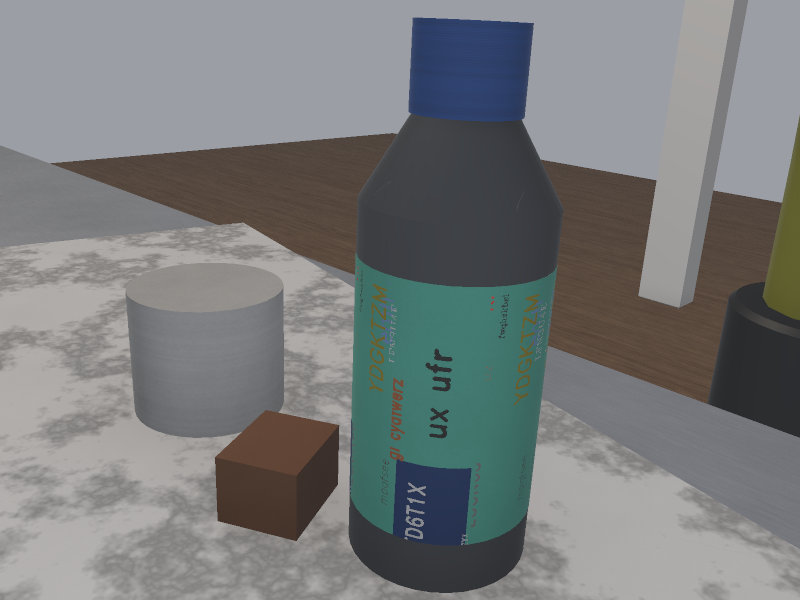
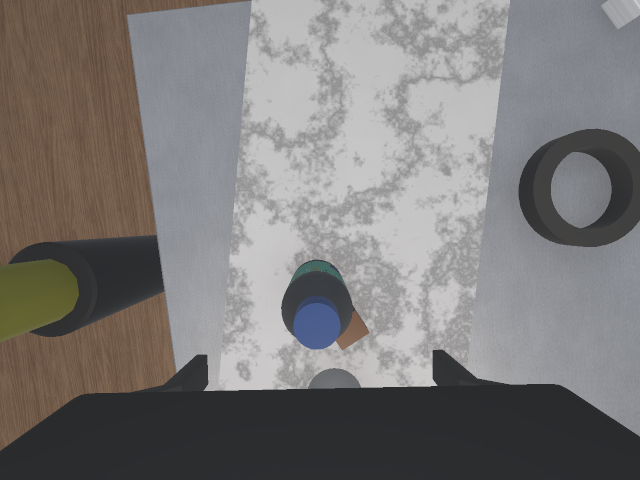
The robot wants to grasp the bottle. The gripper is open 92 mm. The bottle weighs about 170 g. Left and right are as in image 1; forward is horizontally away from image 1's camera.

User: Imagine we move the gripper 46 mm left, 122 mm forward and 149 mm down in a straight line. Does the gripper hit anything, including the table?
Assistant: No
